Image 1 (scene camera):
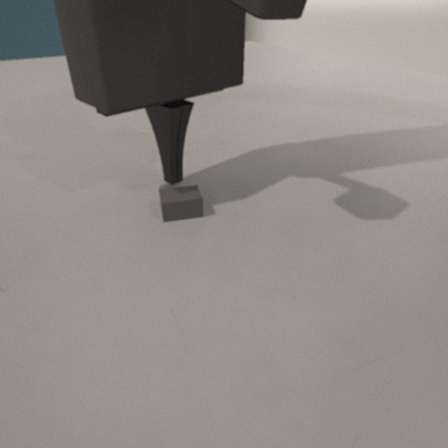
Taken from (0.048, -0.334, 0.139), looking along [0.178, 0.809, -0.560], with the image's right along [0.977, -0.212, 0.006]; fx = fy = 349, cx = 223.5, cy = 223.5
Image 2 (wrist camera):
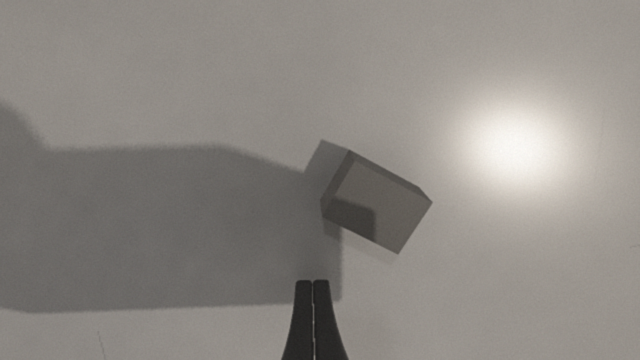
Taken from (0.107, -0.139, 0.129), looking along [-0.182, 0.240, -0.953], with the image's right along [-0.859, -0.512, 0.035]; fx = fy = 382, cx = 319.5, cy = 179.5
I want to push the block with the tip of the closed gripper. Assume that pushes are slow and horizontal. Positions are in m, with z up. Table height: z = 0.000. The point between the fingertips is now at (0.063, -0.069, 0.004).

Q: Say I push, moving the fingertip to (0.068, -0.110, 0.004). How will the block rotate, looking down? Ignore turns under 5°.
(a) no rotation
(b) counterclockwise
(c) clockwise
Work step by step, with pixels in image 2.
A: The push goes from (312, 292) to (358, 195).
In image 2, it goes mostly up.
The center of mass is at (373, 201). Projected to the push's height, it's at (371, 197).
The push's line passes left of the center of mass.
Pushing up, left of the center of mass, turns it clockwise.
Answer: c
